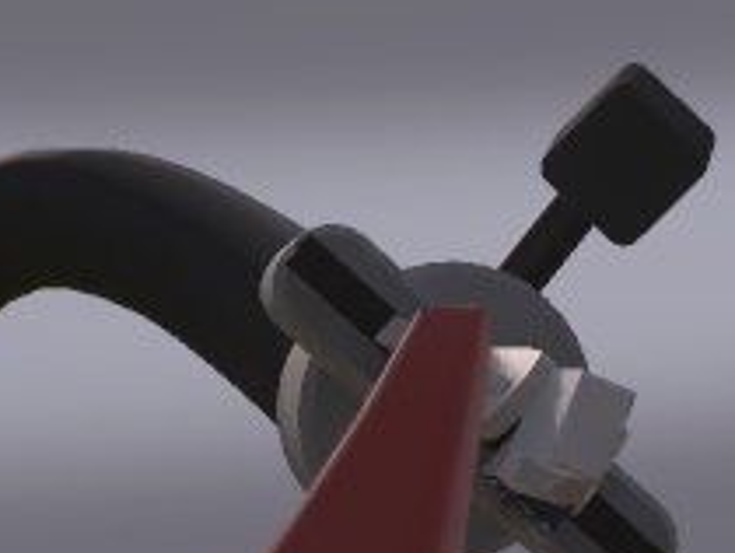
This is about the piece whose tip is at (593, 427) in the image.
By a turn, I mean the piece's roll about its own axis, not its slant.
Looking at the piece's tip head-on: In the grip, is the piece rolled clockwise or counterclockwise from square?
Counterclockwise
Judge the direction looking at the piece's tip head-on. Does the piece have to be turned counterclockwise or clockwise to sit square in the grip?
Clockwise
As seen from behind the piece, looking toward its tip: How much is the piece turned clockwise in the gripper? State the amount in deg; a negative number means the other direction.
19
